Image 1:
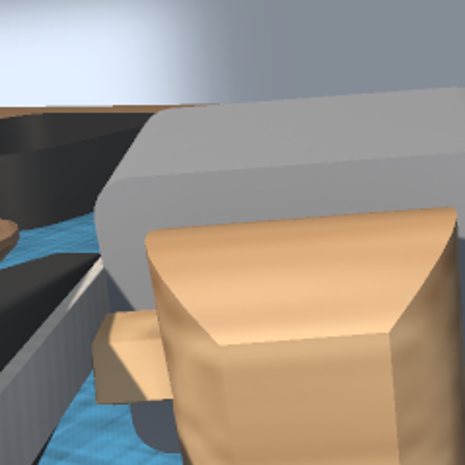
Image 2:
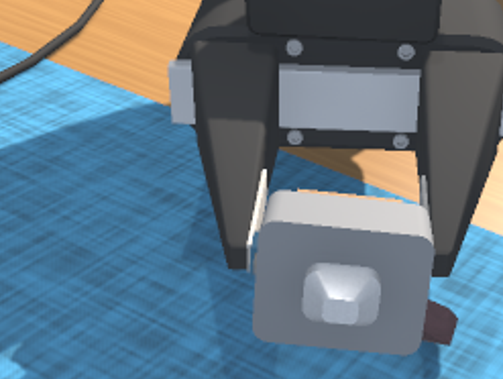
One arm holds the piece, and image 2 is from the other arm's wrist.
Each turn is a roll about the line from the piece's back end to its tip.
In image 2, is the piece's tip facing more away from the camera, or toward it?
toward

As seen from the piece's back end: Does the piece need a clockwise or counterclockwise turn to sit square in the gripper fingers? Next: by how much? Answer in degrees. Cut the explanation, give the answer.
clockwise, 4 degrees

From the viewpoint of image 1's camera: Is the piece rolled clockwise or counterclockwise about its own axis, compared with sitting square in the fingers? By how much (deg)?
counterclockwise, 4 degrees
